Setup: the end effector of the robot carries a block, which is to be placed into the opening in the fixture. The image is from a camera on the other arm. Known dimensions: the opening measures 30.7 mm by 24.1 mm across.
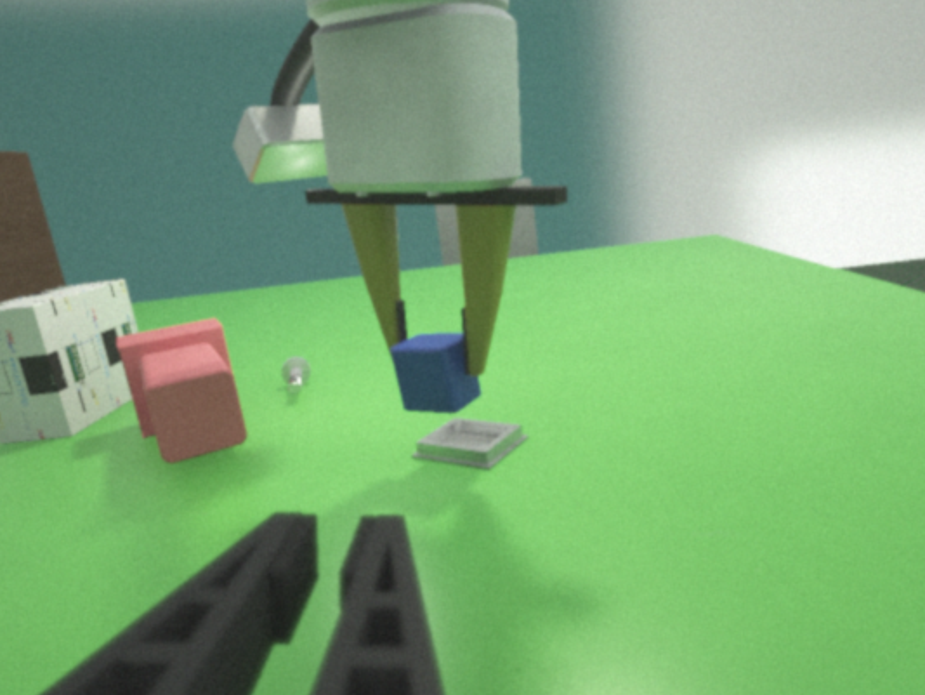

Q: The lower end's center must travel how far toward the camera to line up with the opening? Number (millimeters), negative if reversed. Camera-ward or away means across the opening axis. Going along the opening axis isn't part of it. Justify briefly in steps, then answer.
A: Lower end at (443, 402), opening at (469, 433)
Gap along the axis ≈ 20.4 mm
Pushed straight in, it lands at (449, 446)
Its miss has a component of 9.7 px toward the camera
Scale that way ≈ 0.84 px/mm
Offset = 9.7 / 0.84 = 11.5 mm
=> -11.5
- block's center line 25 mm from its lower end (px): (431, 348)
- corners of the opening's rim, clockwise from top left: (426, 440), (456, 420), (510, 426), (483, 447)
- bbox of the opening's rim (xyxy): [426, 420, 510, 447]
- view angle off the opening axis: 68°
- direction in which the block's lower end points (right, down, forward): [0.18, 0.95, 0.27]
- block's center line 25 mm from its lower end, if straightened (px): (434, 347)
